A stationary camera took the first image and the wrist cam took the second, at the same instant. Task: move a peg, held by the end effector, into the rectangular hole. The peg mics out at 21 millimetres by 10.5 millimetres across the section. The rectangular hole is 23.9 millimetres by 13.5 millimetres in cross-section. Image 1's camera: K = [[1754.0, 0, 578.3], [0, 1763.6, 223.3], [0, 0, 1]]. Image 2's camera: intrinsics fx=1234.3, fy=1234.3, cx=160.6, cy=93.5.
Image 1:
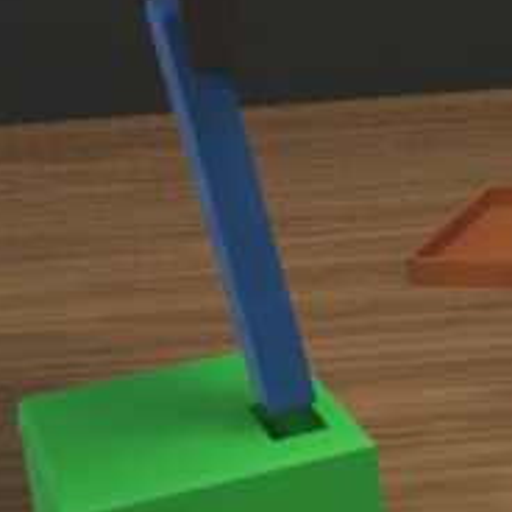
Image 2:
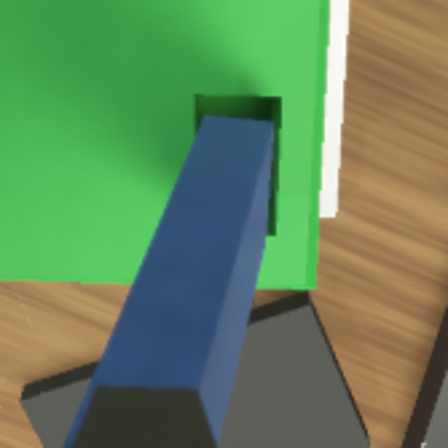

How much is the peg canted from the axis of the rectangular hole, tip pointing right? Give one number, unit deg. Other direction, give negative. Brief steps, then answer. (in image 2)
Tip at (236, 179)
50 mm back along its center line: (180, 354)
If it were straight, that would be at (237, 356)
The difference has a component of 57.5 px left
At about 8.61 px/mm, that's 57.5 / 8.61 = 6.7 mm
Its back end leans asin(6.7 / 50) = 8° that way, so its tip points right
Answer: 8
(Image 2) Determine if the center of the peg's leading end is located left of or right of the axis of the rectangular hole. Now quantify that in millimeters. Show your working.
Tip at (236, 179), rectangular hole at (236, 166)
Gap along the axis ≈ 4.9 mm
Pushed straight in, it lands at (236, 166)
Its miss has a component of 0.0 px right
Scale that way ≈ 6.36 px/mm
Offset = 0.0 / 6.36 = 0.0 mm
Answer: 0.0 mm
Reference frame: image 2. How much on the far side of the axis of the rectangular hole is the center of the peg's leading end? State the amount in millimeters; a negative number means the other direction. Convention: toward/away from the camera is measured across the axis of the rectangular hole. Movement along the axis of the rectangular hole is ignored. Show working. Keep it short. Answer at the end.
Image 2: tip at (236, 179), rectangular hole at (236, 166)
Image 1: tip at (284, 396), rectangular hole at (287, 416)
Let g be the gap along the axis, d the offset away from image 2's camera, and s the offset to the right in image 2
s ≈ 0.0 mm
In image 2 it looks 1.9 mm out along the axis: 0.4 g + 0.92 d = 1.9
In image 1 it looks 4.6 mm out along the axis: 0.93 g - 0.37 d + 0.1 s = 4.6
Solving: g = 4.9 mm, d = -0.1 mm
Answer: -0.1
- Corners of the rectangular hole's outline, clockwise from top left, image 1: (245, 405), (301, 393), (331, 427), (272, 441)
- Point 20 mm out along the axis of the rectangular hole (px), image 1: (277, 334)
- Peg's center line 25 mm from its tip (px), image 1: (257, 296)
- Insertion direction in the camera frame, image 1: [0.07, 0.95, 0.29]
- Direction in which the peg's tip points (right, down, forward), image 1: [0.19, 0.92, 0.34]
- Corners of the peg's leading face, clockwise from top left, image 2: (213, 120), (266, 125), (259, 236), (207, 230)
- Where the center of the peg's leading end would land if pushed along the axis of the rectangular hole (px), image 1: (287, 416)
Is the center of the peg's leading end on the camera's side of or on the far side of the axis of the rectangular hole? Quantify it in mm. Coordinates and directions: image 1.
0.1 mm to the far side
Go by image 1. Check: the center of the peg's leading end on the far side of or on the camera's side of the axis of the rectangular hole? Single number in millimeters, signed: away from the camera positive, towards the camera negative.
0.1
